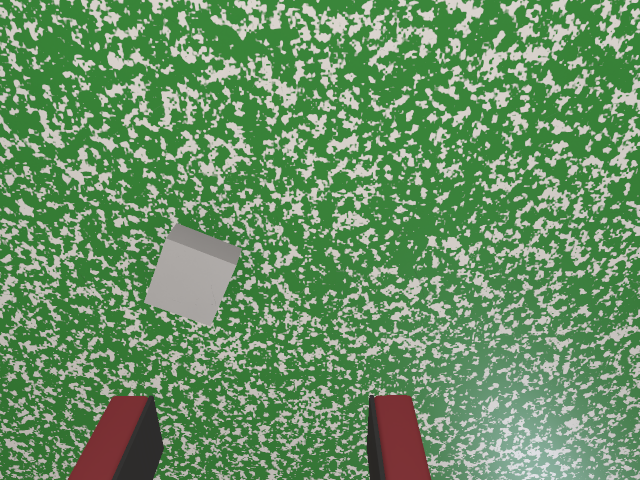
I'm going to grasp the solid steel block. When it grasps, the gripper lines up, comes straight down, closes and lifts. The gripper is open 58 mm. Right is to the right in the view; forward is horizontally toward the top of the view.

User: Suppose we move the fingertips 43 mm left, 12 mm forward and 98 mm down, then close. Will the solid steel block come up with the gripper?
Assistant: No.

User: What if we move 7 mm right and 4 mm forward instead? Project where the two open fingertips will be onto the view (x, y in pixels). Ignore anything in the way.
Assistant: [184, 412] and [395, 411]

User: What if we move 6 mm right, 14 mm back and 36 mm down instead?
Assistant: [213, 373] and [374, 373]

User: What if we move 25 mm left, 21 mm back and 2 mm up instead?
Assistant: [81, 478] and [279, 478]

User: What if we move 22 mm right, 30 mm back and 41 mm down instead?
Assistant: [259, 397] and [411, 396]

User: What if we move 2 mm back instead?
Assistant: [160, 426] and [367, 426]

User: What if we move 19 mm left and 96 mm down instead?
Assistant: [182, 260] and [307, 260]
